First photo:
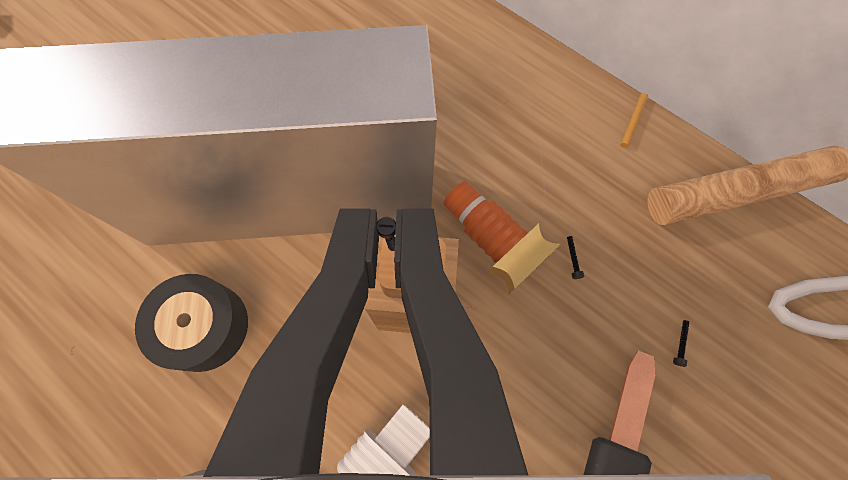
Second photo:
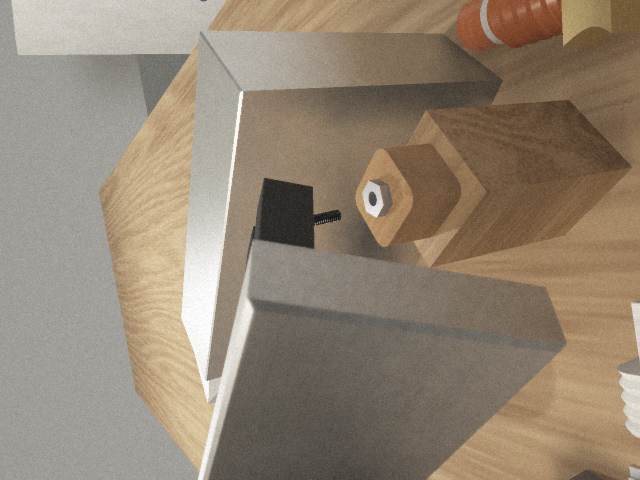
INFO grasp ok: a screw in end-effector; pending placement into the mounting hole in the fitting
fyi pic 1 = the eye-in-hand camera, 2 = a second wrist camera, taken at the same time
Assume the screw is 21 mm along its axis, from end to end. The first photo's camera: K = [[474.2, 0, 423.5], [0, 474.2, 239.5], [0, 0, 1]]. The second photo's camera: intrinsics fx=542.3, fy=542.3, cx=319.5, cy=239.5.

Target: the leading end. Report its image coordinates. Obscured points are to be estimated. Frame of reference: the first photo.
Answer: [392, 246]

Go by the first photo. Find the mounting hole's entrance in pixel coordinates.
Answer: [412, 258]

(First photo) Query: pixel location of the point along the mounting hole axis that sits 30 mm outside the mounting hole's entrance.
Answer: [411, 228]

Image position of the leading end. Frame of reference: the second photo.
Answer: [338, 215]

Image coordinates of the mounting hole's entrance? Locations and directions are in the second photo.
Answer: [372, 198]

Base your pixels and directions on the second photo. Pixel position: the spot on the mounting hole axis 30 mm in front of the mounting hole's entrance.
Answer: [265, 215]

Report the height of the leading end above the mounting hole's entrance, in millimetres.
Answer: 7 mm

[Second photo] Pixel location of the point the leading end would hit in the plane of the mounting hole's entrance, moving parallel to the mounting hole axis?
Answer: [361, 211]

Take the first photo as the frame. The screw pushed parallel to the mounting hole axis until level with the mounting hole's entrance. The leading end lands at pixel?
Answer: [393, 253]

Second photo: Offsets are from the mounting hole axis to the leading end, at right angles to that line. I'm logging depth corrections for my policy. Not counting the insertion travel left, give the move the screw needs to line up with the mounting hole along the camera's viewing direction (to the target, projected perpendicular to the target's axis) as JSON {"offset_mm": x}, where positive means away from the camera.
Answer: {"offset_mm": -6}

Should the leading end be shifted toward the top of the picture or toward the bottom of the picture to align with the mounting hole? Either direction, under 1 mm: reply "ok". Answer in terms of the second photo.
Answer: up

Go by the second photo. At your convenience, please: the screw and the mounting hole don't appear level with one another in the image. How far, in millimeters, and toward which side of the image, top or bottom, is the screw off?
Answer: Toward the bottom, 3 mm
